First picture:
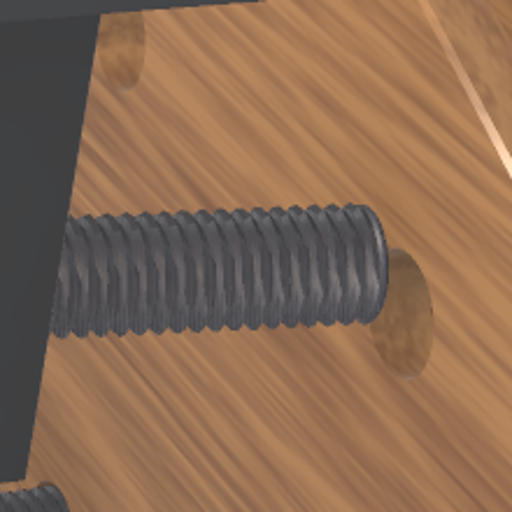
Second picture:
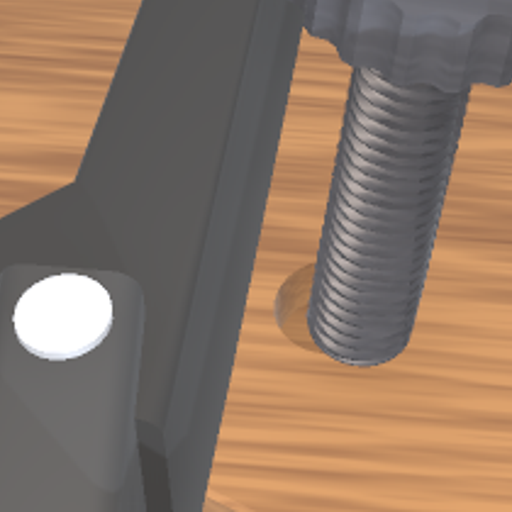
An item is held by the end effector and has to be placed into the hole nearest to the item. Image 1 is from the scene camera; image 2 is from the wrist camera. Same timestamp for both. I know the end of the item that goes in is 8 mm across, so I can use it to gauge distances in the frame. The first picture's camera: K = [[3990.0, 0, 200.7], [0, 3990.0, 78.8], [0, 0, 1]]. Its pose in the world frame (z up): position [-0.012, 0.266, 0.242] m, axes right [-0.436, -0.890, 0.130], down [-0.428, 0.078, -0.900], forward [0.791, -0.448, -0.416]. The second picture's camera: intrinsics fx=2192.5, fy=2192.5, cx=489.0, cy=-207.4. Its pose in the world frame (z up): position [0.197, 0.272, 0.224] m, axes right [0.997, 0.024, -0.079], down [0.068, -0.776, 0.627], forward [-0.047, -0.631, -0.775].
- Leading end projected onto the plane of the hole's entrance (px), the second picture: (359, 337)
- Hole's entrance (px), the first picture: (400, 313)
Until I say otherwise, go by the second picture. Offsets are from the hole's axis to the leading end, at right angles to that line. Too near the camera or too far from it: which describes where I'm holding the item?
Too near the camera.
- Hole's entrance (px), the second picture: (332, 305)
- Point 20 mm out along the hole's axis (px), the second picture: (325, 122)
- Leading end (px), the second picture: (359, 324)
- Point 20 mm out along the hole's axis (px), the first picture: (122, 347)
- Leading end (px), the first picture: (368, 263)
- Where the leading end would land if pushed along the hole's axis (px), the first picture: (388, 261)
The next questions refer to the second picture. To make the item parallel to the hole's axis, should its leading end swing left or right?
Right
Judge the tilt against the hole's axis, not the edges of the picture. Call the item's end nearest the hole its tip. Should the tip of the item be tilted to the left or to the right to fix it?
The tip should be tilted to the right.
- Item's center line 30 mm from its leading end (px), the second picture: (420, 36)
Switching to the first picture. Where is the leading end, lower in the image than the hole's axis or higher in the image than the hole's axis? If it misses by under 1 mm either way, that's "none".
Higher
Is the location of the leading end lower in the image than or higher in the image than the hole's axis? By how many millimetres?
Higher, 3.5 mm
